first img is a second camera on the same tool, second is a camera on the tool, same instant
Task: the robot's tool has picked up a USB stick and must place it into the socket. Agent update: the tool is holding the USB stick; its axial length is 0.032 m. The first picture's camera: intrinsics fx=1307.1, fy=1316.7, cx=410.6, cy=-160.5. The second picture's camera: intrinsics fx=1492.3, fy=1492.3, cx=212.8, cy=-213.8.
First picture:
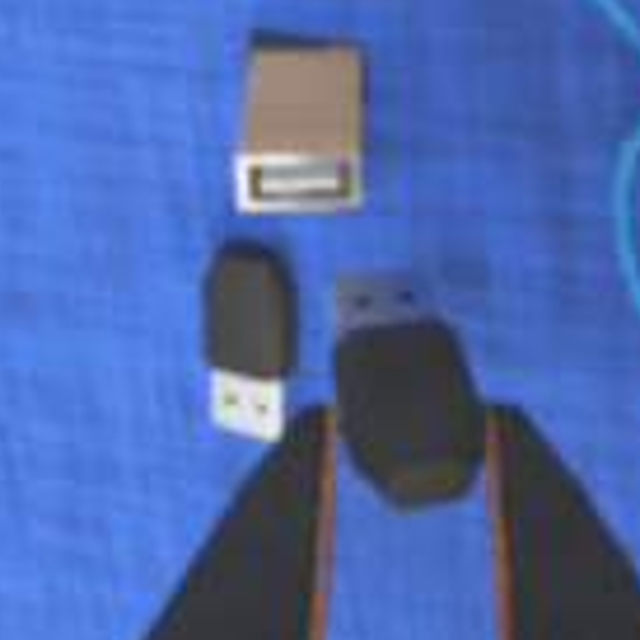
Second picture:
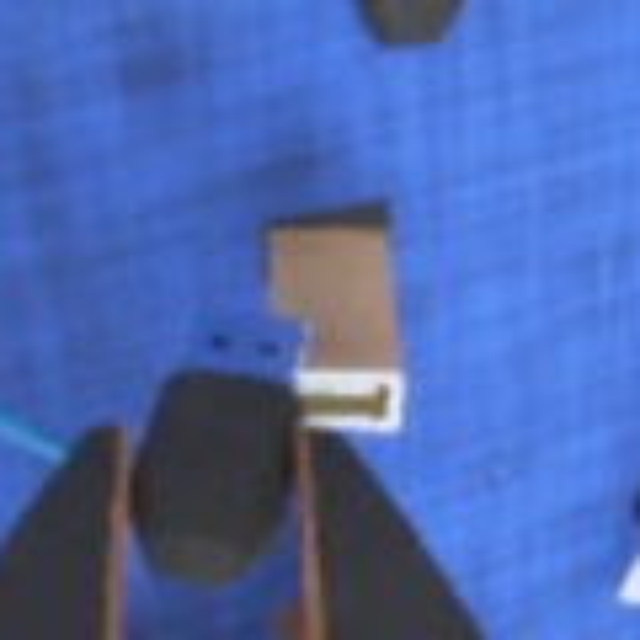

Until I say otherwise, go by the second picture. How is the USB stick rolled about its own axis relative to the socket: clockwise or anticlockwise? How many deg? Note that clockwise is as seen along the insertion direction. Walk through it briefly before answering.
Across its tip, its midline runs from (199,322) to (307,336)
Matched to the socket, that would run from (199,322) to (307,336)
So it's rolled about 0°
So: 0°

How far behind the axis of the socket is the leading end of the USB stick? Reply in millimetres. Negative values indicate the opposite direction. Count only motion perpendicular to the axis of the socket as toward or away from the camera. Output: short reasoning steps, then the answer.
The second picture: tip at (252,329), socket at (334,399)
The first picture: tip at (376,285), socket at (299,181)
Let g be the gap along the axis, d the offset away from the second picture's camera, and s the offset to the right in the second picture
s ≈ -8.9 mm
In the second picture it looks -7.3 mm out along the axis: 0.65 g + 0.76 d + 0.03 s = -7.3
In the first picture it looks 11.7 mm out along the axis: 0.54 g - 0.84 d + 0.1 s = 11.7
Solving: g = 3.8 mm, d = -12.5 mm
So: -12.5

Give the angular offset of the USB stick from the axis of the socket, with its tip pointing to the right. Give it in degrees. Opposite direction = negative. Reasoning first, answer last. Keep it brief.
Tip at (252,329)
30 mm back along its center line: (196,541)
If it were straight, that would be at (247,547)
The difference has a component of 52.0 px to the left
At about 11.1 px/mm, that's 52.0 / 11.1 = 4.7 mm
Its tail end leans asin(4.7 / 30) = 9° that way, so its tip points to the right
So: 9
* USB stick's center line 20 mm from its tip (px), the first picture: (407,400)
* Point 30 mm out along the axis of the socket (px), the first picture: (286,348)
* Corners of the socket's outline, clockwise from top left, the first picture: (246,164), (350,162), (351,199), (248,201)
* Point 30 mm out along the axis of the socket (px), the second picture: (346,620)
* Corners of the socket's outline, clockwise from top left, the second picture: (278,379), (391,382), (389,420), (278,417)
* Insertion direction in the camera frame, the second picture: [0.04, -0.31, 0.95]
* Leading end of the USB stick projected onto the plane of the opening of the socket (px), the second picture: (253,306)
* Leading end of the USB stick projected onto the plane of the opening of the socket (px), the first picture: (375,265)

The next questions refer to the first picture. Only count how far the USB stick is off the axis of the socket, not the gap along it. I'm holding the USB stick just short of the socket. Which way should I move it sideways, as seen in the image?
Left.
